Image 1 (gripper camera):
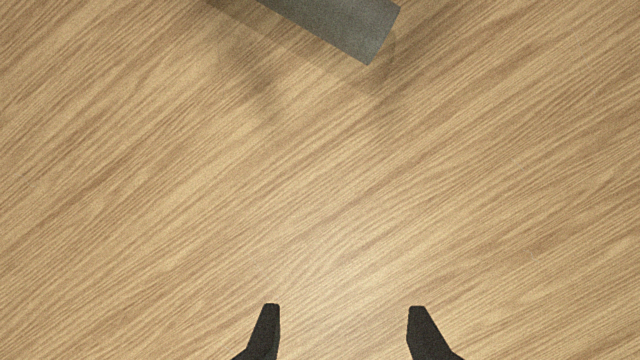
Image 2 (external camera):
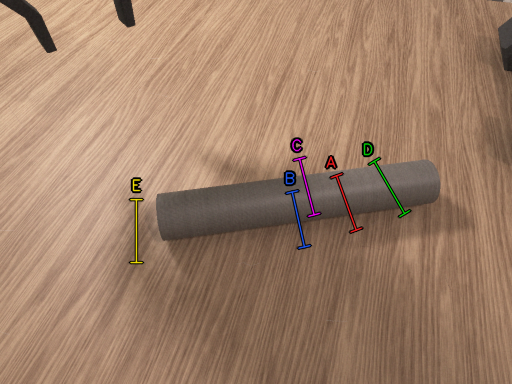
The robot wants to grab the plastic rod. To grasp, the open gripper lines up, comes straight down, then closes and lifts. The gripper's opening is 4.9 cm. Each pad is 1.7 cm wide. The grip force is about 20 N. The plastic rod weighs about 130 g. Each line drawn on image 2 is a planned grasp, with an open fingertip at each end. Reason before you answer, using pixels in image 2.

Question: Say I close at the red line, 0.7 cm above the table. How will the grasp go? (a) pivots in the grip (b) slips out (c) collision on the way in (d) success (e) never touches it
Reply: Open fingertips: (336, 175) and (356, 230)
Way in: clear.
The fingers overlap it by 2.4 cm from their tips.
Width at the pads: 3.1 cm
Once gripped, the pads press on it head-on.
Weight: about 130 g
Center of mass: (298, 198), 3.4 cm horizontally from the middle of where it's gripped
The pads can hold that.
Answer: d
